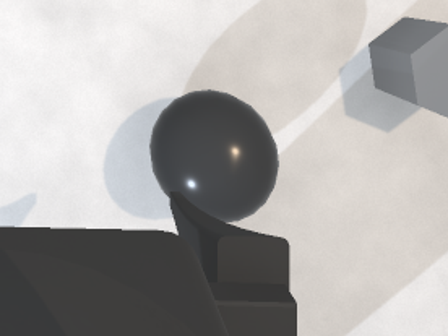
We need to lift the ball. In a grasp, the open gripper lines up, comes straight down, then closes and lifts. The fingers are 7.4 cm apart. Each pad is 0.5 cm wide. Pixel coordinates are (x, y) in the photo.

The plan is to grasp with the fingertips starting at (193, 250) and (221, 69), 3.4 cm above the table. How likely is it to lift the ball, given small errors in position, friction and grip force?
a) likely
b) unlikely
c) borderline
c
